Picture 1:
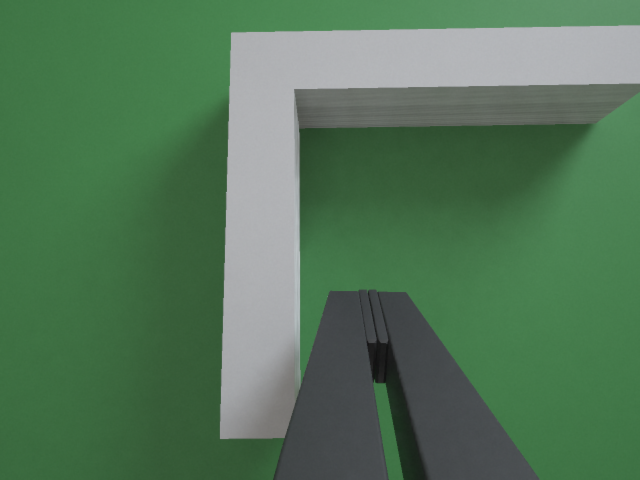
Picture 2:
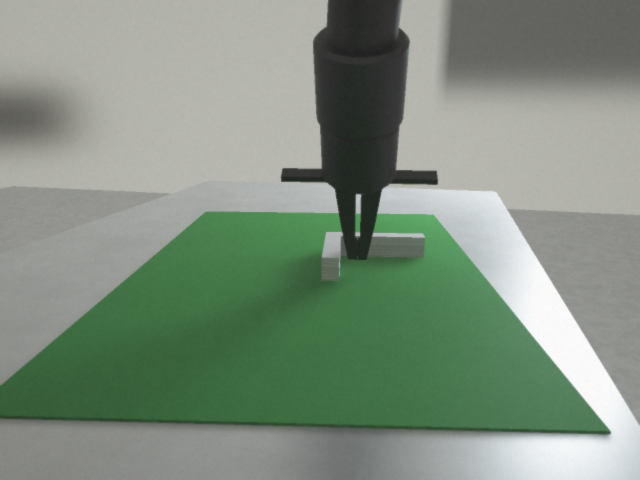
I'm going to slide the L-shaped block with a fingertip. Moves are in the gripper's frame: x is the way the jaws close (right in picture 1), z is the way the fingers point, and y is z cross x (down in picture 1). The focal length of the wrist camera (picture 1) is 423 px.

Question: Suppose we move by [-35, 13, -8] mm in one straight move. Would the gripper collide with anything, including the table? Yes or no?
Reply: Yes

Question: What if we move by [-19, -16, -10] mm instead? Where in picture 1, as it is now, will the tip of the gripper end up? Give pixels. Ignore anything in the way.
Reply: [281, 259]
